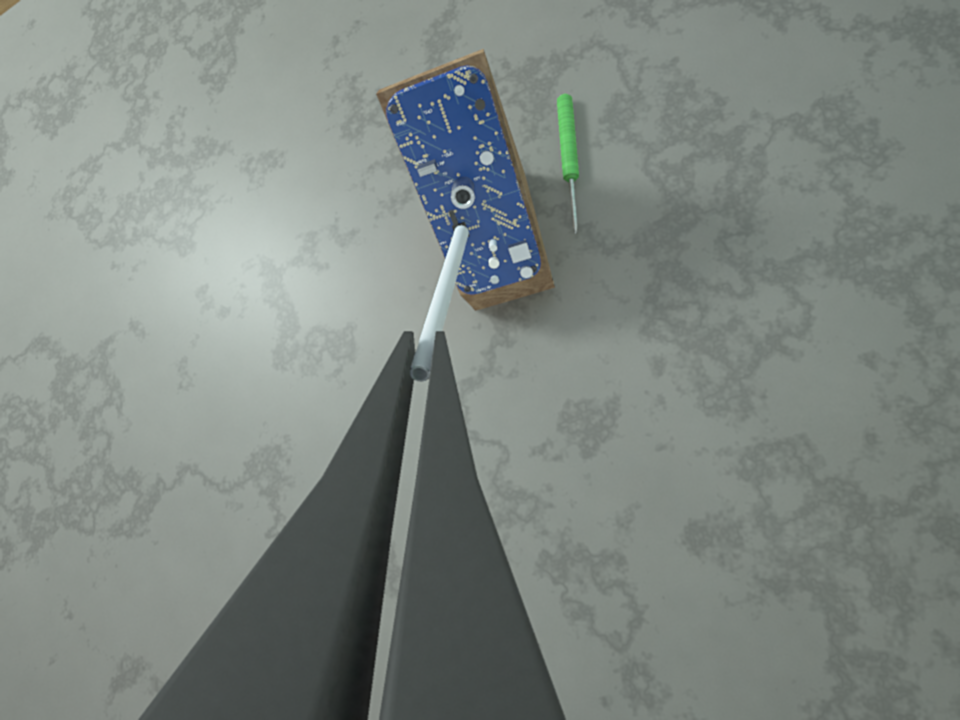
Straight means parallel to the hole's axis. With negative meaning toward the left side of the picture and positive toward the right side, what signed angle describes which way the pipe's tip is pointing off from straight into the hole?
+5°
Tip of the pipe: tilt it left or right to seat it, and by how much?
Left by 5°
